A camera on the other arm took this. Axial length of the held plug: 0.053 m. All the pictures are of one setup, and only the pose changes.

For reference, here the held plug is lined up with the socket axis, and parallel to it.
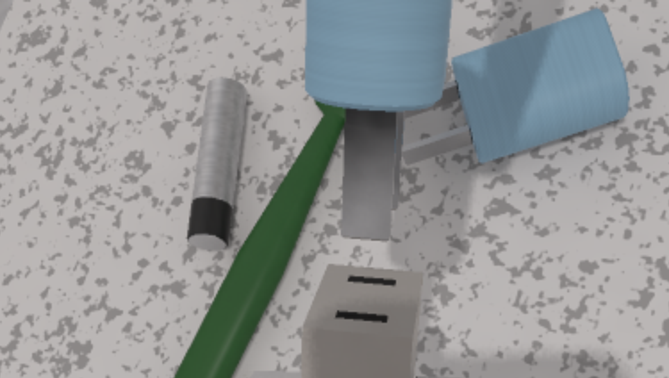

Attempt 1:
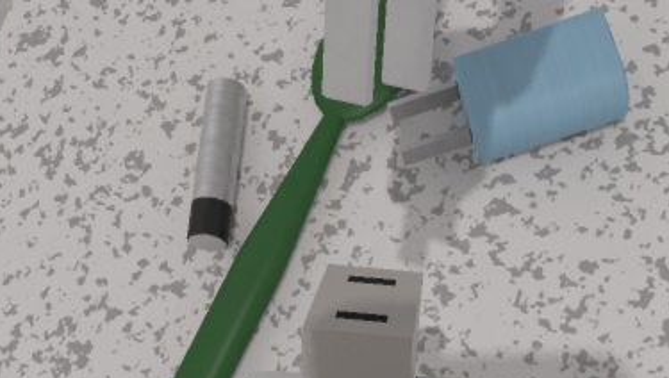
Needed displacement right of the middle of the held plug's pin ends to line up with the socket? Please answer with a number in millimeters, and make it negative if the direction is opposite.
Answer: 0
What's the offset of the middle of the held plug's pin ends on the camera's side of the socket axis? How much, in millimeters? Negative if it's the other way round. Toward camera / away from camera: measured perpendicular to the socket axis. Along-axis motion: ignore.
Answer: 3
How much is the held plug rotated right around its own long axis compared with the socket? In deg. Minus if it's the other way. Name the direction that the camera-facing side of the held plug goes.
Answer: -28
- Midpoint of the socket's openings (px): (367, 297)
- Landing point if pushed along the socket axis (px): (366, 305)
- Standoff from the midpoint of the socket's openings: 28 mm

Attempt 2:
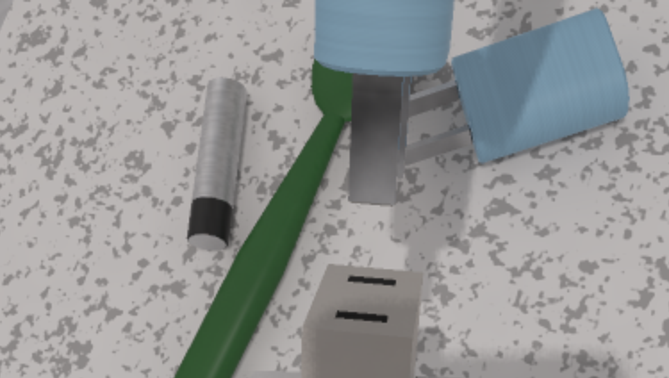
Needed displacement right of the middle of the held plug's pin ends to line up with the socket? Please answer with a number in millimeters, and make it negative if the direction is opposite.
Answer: -1
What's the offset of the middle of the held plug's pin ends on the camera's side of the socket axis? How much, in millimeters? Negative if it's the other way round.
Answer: -6
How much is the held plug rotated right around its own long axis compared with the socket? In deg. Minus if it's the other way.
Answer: -1
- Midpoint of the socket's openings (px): (367, 297)
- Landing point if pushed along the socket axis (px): (372, 280)
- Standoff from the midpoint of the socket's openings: 14 mm

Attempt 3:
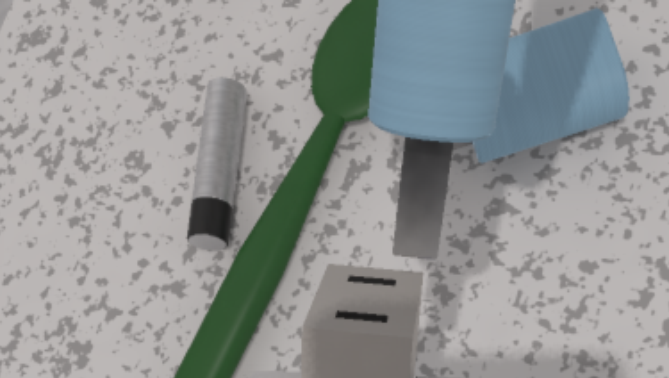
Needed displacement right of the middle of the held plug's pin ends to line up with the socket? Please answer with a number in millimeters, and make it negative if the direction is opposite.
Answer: -6
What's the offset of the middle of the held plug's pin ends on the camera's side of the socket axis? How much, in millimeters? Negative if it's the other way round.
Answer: -7
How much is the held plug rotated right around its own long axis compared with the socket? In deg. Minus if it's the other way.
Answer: 3
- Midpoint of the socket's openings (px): (367, 297)
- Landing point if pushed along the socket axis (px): (411, 281)
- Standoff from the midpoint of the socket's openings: 6 mm

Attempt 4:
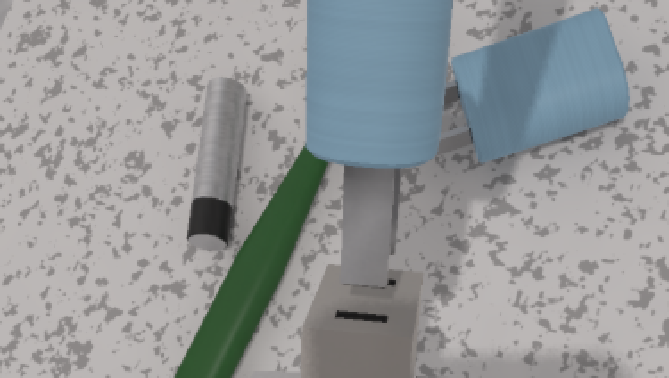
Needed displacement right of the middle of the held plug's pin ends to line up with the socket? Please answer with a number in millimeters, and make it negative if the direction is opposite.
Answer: 0
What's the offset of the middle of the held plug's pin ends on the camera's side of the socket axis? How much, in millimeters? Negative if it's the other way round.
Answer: 0
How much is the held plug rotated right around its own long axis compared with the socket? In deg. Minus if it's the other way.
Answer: 0
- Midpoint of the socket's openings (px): (367, 297)
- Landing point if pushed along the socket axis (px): (367, 297)
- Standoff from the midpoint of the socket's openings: 5 mm

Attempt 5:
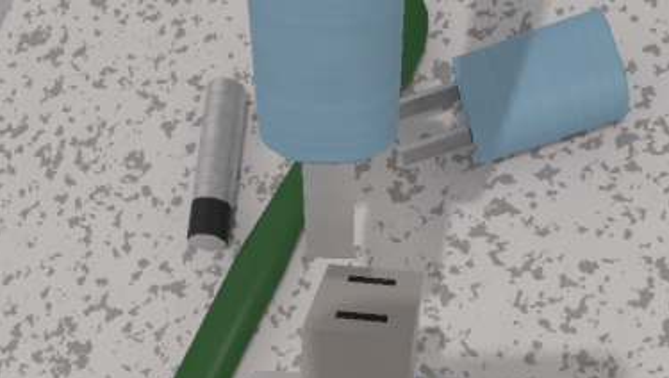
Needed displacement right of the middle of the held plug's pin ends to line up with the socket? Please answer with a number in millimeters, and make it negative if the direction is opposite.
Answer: 5
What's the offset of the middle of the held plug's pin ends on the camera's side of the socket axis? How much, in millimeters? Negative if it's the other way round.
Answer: 0
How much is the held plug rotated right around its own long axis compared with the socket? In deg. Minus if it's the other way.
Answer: 7
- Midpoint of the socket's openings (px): (367, 297)
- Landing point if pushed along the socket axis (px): (330, 295)
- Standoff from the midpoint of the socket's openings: 10 mm

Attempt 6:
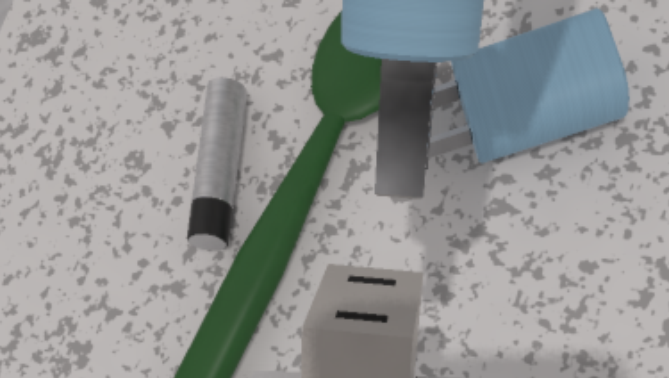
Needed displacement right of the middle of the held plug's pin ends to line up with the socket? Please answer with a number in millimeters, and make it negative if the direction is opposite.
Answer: -4
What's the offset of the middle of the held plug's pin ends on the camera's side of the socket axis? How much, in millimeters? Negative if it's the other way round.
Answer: -2
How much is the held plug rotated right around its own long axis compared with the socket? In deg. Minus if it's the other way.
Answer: 1
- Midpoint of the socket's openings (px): (367, 297)
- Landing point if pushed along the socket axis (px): (394, 292)
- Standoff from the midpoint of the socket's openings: 16 mm

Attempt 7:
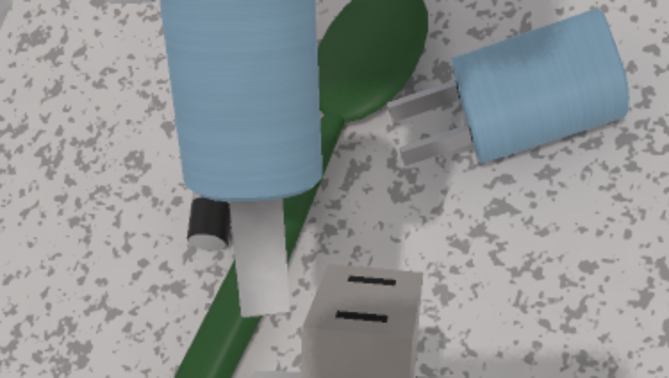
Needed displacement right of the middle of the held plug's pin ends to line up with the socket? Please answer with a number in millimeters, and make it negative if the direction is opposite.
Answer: 15
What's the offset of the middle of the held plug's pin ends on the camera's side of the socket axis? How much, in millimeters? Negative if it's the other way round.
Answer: 5
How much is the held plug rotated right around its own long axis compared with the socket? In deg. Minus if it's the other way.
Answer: 16
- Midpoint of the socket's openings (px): (367, 297)
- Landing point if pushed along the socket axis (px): (262, 309)
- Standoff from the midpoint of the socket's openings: 3 mm
